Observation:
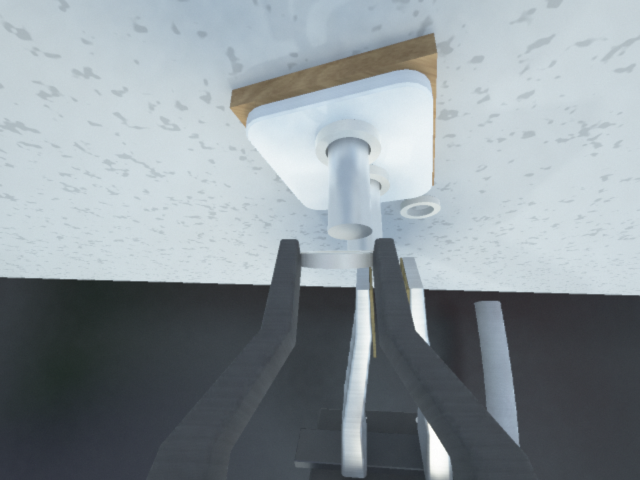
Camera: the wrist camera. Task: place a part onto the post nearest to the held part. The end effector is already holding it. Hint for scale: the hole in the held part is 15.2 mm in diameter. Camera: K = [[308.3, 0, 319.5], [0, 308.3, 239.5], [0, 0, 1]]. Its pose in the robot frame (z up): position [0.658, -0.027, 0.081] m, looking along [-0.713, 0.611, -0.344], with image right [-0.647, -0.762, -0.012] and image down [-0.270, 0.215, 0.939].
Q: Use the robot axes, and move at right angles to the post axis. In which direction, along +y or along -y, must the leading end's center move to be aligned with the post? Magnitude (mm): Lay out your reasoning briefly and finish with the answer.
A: Move right ≈ 4.2 mm, along [-0.59, -0.81, 0.00]
Move farther from the camera ≈ -3.1 mm, along [-0.81, 0.59, 0.00]
y: 4.2 × -0.81 + -3.1 × 0.59 = -5.2 mm
Final answer: -y, 5.2 mm

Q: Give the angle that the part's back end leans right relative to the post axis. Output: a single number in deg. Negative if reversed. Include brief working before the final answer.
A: Leading end at (336,251)
10 mm back along its center line: (336,284)
If it were straight, that would be at (336,283)
The difference has a component of 0.3 px left
At about 3.31 px/mm, that's 0.3 / 3.31 = 0.1 mm
Its back end leans asin(0.1 / 10) = 1° that way, so its leading end points right
Final answer: -1

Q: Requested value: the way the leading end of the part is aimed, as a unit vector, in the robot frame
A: [0.27, -0.21, -0.94]

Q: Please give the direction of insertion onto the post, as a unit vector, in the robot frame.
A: [0.00, 0.00, -1.00]

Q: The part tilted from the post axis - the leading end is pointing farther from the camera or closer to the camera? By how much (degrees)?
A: closer, 20°

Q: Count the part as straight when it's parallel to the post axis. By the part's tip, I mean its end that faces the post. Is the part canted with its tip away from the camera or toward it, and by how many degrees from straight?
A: Tip toward the camera, 20°

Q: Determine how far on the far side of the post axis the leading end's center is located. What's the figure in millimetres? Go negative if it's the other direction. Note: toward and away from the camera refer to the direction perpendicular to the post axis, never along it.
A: 3.1
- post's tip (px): (350,232)
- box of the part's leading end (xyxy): [300, 250, 372, 253]
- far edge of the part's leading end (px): (337,250)
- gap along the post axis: 5.1 mm
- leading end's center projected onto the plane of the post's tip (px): (336,236)
